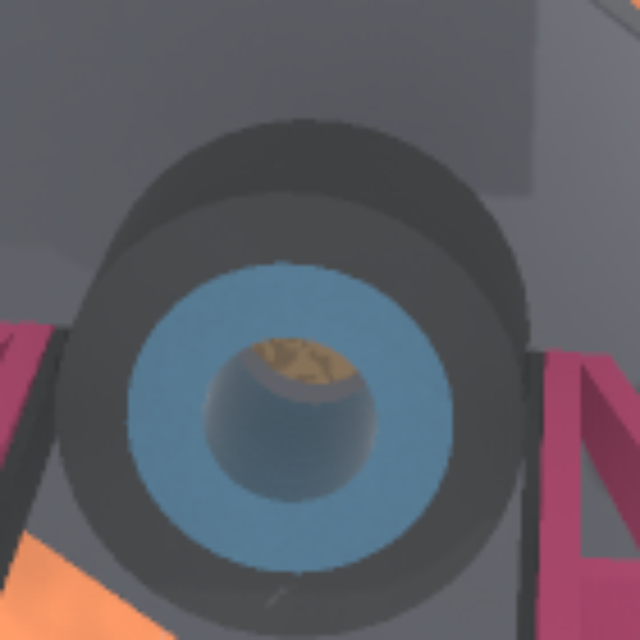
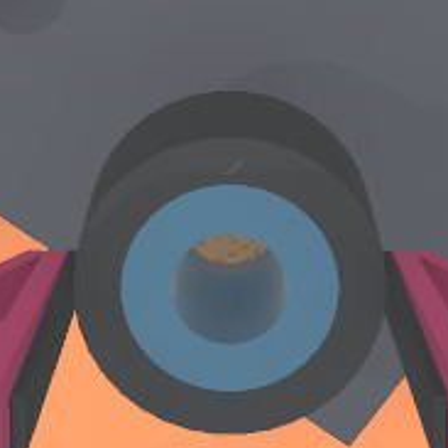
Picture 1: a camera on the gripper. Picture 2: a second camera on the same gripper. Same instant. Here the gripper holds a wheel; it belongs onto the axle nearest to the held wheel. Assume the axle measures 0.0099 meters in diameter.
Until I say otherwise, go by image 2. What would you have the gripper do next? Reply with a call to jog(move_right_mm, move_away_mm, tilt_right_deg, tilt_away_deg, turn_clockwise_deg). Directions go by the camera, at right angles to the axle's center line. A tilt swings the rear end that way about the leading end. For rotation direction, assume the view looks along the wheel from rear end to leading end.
jog(0.0, 0.1, 0, 0, 0)
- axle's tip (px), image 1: [316, 310]
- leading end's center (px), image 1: [312, 327]
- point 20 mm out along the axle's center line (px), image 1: [291, 413]
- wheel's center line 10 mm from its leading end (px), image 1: [300, 379]
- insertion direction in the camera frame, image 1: [0.04, -0.35, 0.94]
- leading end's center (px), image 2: [229, 226]
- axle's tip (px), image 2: [229, 216]
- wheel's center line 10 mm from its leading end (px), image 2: [229, 261]
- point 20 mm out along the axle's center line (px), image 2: [229, 287]
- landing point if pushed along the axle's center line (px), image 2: [230, 215]
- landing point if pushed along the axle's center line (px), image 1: [316, 311]
